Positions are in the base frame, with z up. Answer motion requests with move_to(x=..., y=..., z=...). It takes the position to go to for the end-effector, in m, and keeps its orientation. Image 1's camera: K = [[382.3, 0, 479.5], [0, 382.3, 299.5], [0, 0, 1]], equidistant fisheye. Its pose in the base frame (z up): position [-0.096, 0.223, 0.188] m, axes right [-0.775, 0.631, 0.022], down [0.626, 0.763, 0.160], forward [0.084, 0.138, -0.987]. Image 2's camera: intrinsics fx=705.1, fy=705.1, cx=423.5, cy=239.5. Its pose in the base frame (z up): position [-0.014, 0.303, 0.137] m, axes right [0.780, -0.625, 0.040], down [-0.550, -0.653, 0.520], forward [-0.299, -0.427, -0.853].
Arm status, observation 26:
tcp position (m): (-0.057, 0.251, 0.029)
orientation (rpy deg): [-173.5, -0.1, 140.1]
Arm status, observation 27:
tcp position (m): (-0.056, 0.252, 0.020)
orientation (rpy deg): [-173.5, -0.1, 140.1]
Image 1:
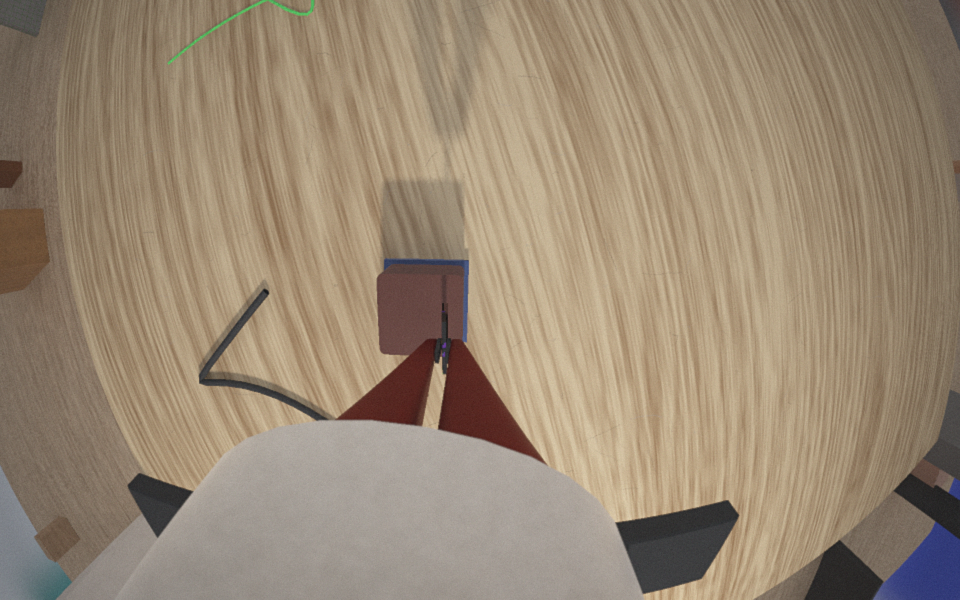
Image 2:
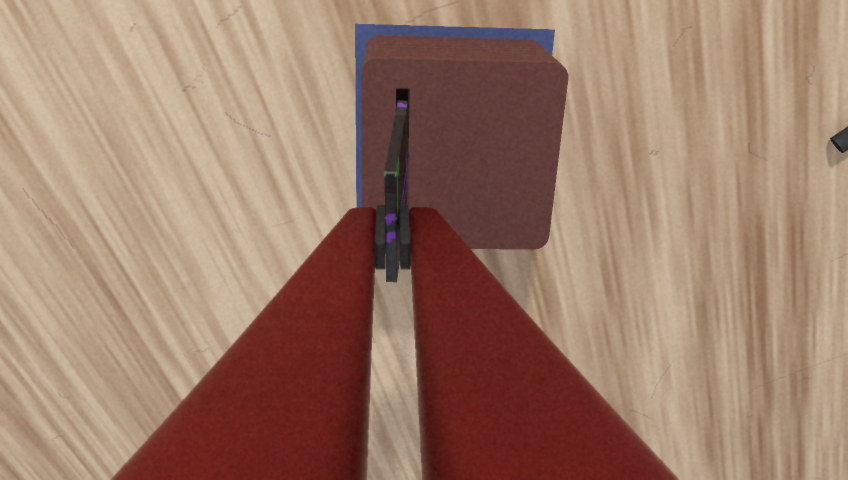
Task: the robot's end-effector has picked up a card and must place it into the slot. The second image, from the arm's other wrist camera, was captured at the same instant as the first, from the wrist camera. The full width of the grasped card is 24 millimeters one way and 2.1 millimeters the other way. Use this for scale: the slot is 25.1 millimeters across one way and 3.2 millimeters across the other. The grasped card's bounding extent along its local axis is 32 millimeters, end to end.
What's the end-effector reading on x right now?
-0.056

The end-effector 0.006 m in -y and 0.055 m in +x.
move_to(x=-0.001, y=0.246, z=0.020)
